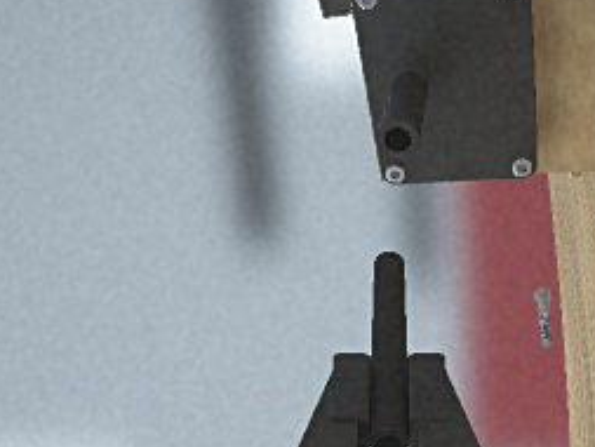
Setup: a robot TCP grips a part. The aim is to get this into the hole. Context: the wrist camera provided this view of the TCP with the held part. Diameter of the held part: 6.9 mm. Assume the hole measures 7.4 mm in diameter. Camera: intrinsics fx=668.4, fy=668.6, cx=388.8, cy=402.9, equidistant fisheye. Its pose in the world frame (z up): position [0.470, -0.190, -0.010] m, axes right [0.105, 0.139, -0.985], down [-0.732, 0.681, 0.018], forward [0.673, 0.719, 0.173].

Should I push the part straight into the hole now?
No. Swing the part's back end 5° left and 4° away from the camera, pivoting on its tip. Move the part 4.1 mm left and 9.9 mm towards the camera. Then guide it straight in.
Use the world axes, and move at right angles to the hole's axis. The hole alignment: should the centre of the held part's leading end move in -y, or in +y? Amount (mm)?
-y, 10.7 mm
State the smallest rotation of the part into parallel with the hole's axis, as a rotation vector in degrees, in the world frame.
[0, 6, -2]
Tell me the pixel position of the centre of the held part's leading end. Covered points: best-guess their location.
(389, 264)
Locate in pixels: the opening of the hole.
(397, 139)
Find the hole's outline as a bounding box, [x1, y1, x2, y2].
[384, 127, 411, 151]
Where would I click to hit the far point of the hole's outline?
(395, 151)
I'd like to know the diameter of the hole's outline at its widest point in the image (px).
27 px
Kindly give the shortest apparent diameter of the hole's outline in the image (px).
24 px
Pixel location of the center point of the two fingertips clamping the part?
(389, 372)
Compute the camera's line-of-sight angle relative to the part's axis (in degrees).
33°
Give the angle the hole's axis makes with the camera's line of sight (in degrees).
25°
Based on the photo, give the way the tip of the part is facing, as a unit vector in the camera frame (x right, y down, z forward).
[0.00, -0.71, 0.71]
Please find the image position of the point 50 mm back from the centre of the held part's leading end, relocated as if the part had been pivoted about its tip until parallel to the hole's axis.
(358, 433)
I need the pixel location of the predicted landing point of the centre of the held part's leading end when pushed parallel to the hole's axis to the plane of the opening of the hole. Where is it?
(405, 173)
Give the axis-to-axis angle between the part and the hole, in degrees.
7°
